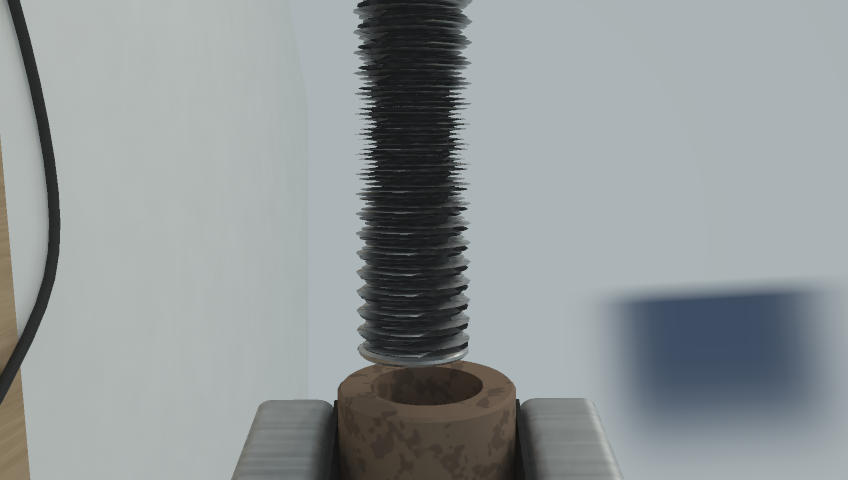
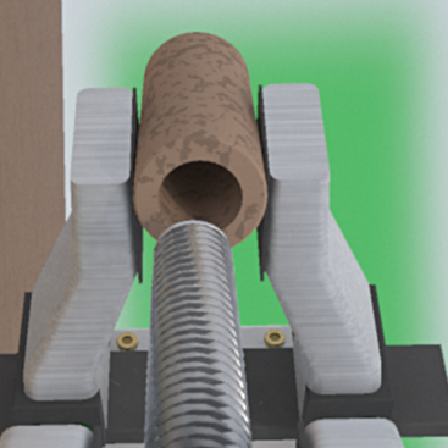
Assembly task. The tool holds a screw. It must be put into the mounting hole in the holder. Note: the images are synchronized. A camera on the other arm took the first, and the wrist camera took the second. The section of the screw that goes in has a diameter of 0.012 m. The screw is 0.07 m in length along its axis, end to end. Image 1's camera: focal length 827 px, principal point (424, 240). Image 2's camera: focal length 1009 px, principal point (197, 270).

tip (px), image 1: (413, 353)
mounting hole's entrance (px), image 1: (426, 384)
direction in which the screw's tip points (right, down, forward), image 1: [0.00, 0.99, 0.12]
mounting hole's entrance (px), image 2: (200, 198)
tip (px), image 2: (192, 253)
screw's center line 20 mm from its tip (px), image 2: (194, 324)
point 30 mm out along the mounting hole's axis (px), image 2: (204, 310)
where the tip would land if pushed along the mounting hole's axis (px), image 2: (192, 234)
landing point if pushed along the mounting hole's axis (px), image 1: (414, 404)
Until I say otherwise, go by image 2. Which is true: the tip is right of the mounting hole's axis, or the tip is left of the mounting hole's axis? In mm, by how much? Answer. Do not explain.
1.4 mm left
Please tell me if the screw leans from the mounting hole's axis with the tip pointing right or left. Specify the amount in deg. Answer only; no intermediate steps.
0 deg
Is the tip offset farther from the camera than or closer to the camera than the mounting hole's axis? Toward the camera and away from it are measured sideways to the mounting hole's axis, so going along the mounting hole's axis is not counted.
farther
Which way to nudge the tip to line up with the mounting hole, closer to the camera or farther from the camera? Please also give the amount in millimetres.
6.1 mm closer
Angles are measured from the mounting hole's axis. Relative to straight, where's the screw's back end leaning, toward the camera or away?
It's leaning toward the camera.
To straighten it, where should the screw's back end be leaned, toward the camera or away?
It should be leaned away from the camera.
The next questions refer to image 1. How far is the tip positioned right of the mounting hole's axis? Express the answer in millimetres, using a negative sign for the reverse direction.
-1.4
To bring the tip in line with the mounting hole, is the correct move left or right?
right
